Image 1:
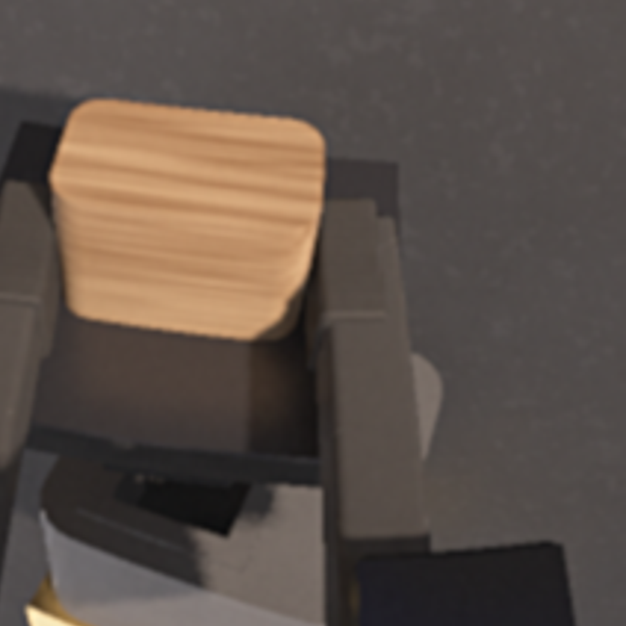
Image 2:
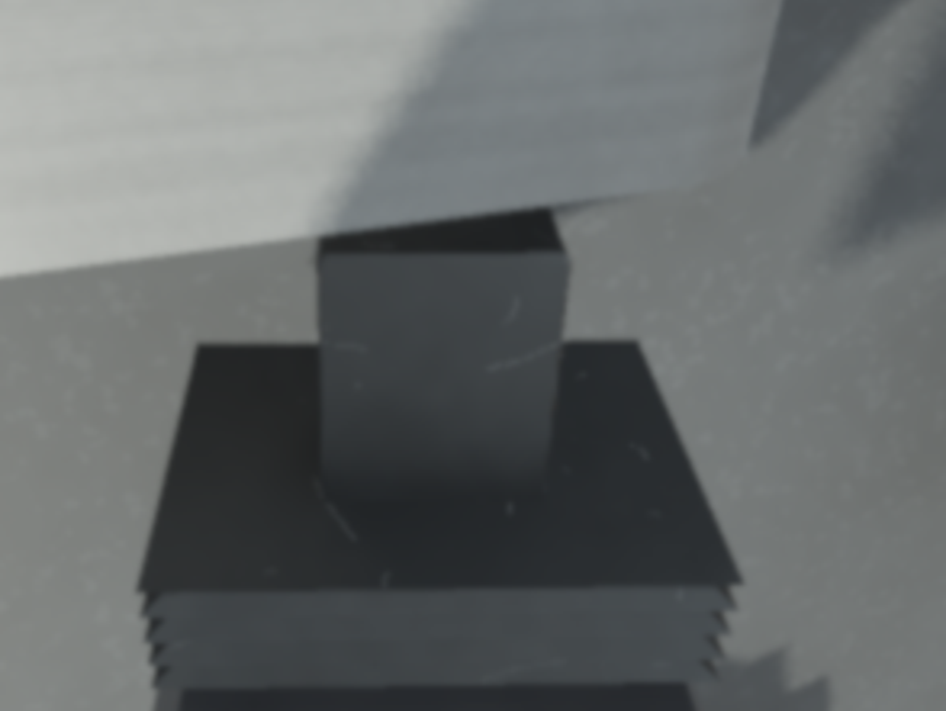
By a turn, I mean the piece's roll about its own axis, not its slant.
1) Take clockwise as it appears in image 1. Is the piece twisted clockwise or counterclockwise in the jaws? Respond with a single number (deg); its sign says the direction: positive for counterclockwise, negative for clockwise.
-5.4

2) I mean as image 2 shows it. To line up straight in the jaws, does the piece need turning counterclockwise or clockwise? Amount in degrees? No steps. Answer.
clockwise, 5.4 degrees
